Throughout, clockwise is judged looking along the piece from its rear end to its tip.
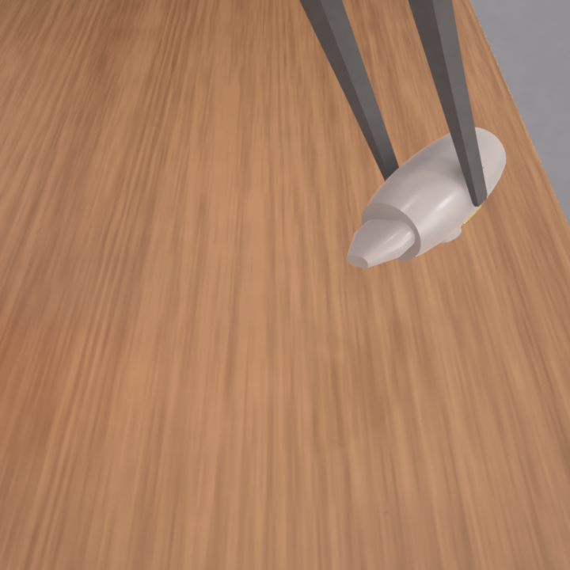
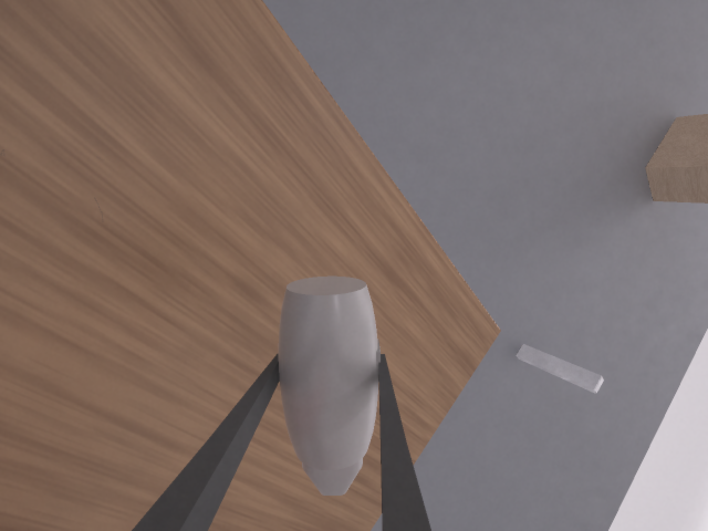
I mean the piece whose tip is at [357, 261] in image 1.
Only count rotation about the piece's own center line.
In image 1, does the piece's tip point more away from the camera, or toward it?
toward

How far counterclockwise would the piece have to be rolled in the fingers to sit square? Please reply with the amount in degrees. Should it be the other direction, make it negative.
-3

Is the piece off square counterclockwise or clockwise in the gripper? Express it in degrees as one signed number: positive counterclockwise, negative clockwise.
3
